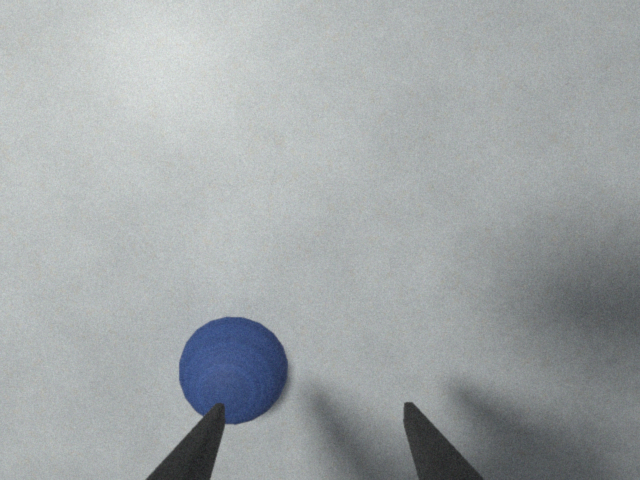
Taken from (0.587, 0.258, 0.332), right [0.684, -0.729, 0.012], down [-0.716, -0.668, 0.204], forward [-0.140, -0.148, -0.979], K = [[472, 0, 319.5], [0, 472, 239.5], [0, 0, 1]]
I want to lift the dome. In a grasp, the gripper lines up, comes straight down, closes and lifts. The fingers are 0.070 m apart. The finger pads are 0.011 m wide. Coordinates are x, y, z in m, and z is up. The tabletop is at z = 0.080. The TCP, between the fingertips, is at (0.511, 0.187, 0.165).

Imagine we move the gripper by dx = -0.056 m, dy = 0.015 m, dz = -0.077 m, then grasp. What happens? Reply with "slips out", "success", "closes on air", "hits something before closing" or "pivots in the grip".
success
